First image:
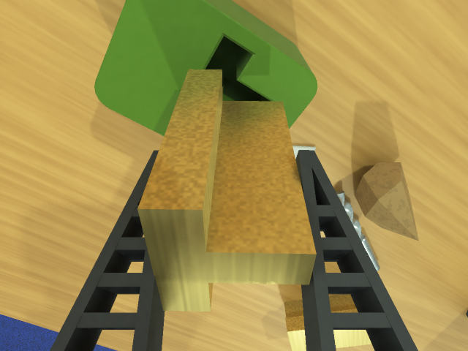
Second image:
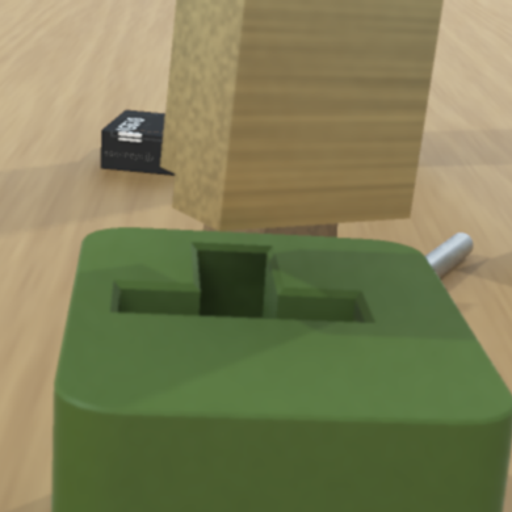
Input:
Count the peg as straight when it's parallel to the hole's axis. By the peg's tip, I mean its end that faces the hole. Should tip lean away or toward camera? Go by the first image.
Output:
away
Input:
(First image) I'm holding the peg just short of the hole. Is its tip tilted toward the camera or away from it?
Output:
Toward the camera.
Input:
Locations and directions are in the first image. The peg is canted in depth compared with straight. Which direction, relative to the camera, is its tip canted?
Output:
Toward the camera
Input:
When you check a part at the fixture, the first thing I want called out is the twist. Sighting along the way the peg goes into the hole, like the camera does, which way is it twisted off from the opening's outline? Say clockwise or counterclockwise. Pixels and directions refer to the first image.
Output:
counterclockwise
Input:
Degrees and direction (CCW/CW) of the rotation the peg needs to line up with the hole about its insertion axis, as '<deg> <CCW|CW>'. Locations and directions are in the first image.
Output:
32 CW
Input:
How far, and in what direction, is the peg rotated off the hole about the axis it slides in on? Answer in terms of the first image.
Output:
32 degrees counterclockwise
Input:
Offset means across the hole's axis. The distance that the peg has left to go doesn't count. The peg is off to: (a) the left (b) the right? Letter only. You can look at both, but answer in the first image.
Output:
a
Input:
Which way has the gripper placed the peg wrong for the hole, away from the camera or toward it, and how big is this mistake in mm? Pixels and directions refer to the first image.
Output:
Away from the camera, 0.6 mm.
